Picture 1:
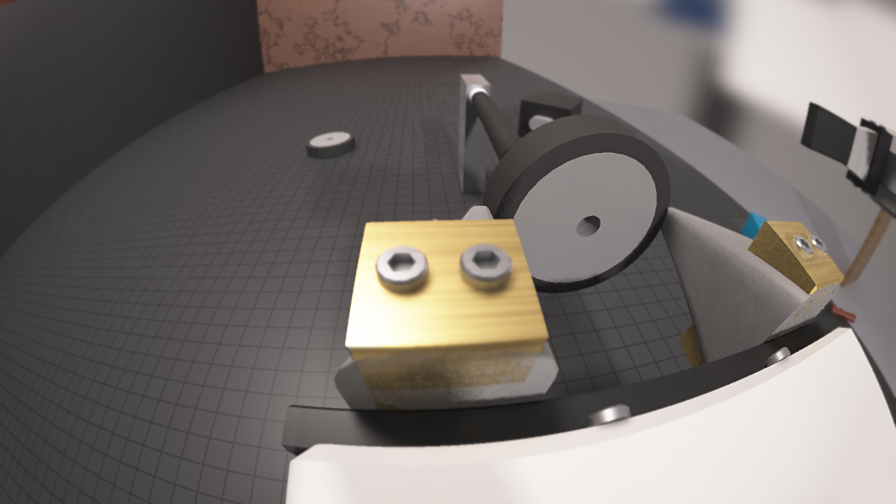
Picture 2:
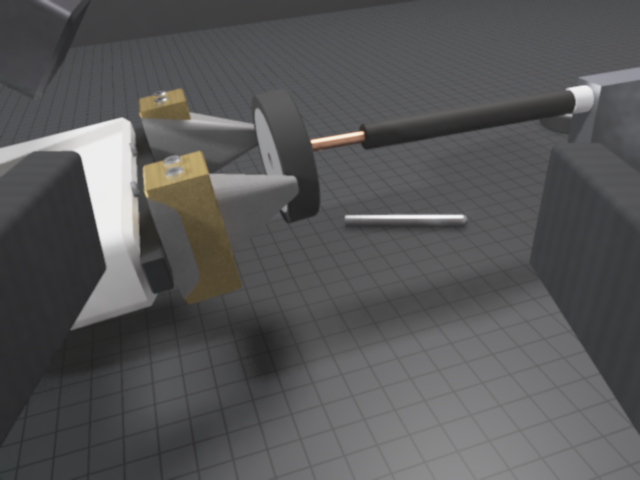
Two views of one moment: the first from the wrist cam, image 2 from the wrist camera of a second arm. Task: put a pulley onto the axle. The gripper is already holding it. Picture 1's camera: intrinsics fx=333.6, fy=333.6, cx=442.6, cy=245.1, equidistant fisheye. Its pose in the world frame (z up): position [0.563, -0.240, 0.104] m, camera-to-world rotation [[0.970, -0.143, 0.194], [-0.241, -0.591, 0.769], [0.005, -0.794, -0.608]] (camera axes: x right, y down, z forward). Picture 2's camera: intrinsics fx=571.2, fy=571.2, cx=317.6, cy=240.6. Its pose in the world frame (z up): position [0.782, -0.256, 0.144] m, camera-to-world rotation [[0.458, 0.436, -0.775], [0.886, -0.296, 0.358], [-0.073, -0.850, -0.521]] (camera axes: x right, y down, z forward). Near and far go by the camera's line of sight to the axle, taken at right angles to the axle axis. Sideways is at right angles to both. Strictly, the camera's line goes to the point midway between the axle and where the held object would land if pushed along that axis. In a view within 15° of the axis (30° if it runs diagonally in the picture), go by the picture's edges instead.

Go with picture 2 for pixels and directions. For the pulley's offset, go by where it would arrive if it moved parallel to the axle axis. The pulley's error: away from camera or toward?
Toward the camera.

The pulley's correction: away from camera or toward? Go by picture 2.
Away from the camera.

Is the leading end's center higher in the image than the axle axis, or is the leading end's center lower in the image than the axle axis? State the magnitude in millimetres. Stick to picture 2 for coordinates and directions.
Lower, 1.9 mm

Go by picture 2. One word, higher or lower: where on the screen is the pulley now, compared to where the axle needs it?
lower

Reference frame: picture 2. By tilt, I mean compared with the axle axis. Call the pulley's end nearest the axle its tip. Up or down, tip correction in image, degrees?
Down 5°

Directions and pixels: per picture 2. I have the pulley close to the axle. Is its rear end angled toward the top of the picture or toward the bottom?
Bottom
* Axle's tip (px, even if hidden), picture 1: [533, 191]
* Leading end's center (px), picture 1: [571, 199]
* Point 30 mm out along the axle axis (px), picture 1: [572, 268]
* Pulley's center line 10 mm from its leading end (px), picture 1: [587, 225]
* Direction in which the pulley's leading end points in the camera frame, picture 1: [-0.08, -0.66, 0.74]
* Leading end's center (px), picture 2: [299, 153]
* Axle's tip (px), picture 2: [311, 145]
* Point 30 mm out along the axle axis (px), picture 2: [230, 159]
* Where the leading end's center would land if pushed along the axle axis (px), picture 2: [316, 150]
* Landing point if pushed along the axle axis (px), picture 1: [563, 187]

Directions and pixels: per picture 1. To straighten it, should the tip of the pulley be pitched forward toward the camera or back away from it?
The tip should be pitched back away from the camera.
